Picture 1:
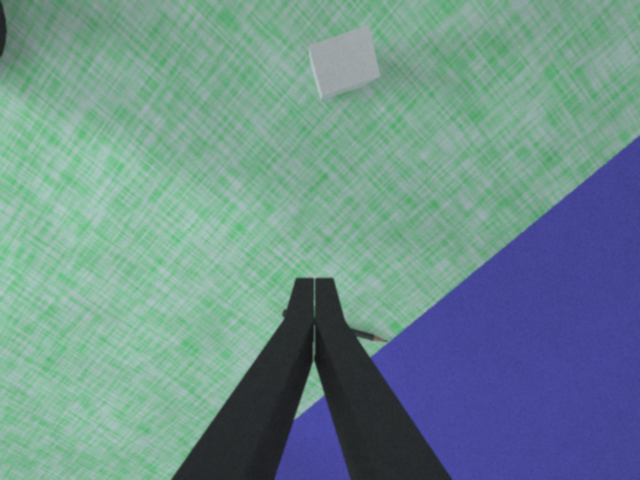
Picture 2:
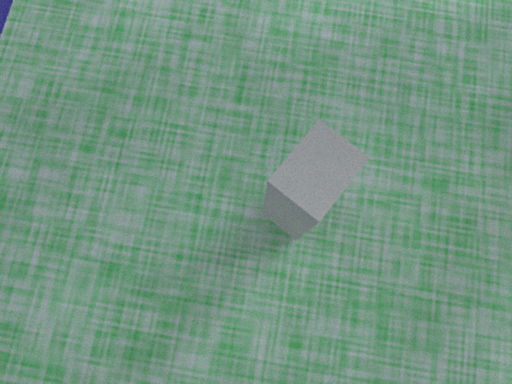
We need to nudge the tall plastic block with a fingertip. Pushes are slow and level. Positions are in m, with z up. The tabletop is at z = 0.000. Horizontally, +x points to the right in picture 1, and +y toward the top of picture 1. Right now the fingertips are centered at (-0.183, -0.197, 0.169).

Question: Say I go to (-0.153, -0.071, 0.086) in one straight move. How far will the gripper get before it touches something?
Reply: All the way
